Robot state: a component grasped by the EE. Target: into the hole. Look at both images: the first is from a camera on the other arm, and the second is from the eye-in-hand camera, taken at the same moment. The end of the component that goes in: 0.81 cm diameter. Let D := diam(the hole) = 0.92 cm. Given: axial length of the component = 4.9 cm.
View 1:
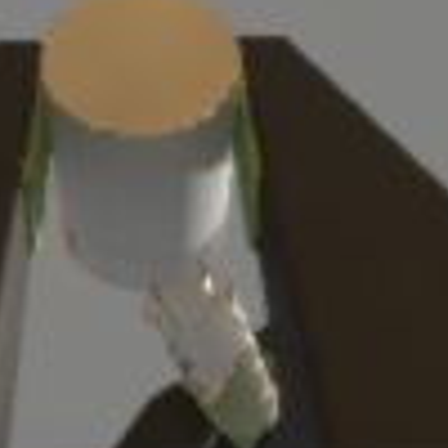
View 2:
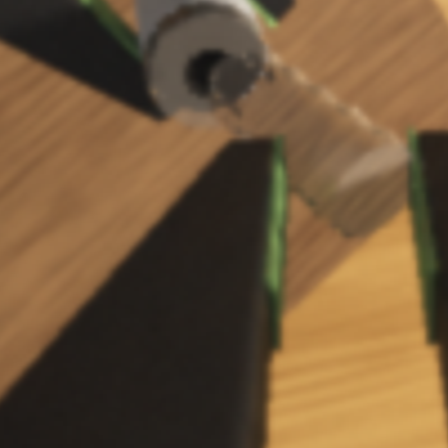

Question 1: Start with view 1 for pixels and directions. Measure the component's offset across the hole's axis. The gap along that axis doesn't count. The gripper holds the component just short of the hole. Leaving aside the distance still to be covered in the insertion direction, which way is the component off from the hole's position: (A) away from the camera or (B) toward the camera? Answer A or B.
B
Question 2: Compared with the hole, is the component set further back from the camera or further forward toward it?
Further forward
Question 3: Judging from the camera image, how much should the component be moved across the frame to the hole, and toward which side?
5 mm toward the left
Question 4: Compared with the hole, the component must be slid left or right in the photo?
Left
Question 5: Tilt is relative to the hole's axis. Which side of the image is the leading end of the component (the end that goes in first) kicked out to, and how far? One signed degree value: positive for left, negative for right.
14°
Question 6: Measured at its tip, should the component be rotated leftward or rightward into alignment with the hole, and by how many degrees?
Rightward, 14°
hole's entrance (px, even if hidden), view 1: (142, 218)
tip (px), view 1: (178, 280)
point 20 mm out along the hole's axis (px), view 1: (144, 290)
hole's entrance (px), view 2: (210, 74)
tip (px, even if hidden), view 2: (234, 79)
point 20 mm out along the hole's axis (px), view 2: (227, 130)
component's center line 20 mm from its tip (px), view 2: (280, 116)
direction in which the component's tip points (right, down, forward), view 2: [-0.40, -0.31, 0.86]
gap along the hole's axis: 13 mm
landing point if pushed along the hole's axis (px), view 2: (222, 46)
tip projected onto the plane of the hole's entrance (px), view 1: (180, 233)
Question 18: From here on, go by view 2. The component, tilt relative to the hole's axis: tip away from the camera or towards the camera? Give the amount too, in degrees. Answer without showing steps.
6° away
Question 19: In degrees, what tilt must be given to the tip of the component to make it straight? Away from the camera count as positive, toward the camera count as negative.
-6°
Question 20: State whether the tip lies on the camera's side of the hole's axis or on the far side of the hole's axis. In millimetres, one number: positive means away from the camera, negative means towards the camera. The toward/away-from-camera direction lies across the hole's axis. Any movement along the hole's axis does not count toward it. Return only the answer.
-4
